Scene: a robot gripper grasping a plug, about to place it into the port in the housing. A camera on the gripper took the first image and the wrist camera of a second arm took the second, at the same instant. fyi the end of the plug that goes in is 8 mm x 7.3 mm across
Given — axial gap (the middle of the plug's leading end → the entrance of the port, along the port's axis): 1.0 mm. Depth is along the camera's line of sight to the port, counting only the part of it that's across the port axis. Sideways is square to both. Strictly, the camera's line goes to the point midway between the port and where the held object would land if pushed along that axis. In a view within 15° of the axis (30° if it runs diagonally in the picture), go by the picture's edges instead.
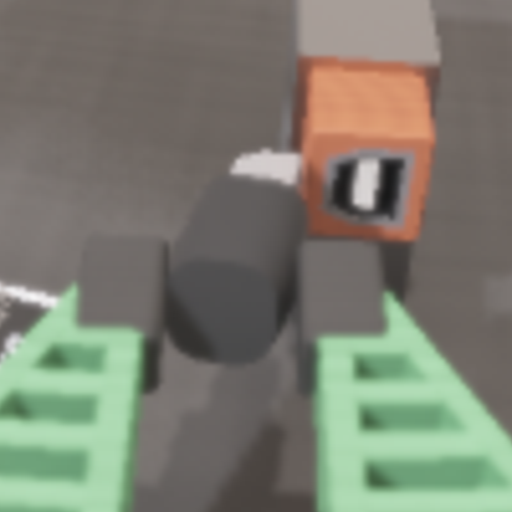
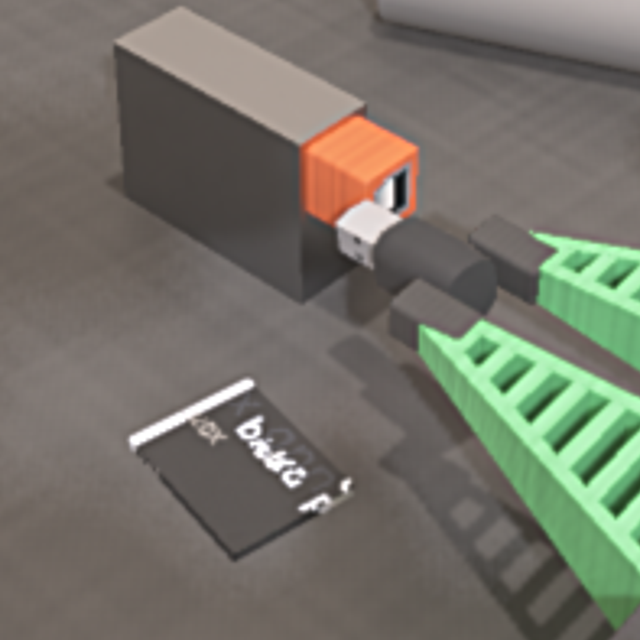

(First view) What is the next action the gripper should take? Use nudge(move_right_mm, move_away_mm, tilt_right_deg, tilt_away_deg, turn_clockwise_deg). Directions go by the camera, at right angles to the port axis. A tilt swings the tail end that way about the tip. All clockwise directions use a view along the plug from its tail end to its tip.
nudge(11.2, 1.4, 7, 10, 2)

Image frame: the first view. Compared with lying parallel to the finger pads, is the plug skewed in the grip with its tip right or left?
Right

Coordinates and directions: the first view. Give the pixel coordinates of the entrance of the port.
(366, 187)

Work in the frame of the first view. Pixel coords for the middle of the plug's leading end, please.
(268, 183)

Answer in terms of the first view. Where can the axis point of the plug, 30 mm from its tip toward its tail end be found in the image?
(221, 309)

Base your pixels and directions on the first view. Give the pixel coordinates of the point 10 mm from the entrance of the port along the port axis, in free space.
(370, 237)

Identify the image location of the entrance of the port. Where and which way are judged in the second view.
(392, 196)

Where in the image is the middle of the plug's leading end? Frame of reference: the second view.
(353, 227)

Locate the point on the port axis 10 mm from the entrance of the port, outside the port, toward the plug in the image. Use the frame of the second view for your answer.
(434, 220)

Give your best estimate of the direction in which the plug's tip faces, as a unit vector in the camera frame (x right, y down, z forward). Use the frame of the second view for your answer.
[-0.68, -0.29, 0.68]

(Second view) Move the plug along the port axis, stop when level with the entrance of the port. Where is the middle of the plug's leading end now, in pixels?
(349, 225)

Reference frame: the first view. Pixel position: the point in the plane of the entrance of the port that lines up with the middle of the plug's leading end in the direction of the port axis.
(268, 178)

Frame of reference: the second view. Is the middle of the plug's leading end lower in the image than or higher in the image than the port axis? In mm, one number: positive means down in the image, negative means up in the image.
8
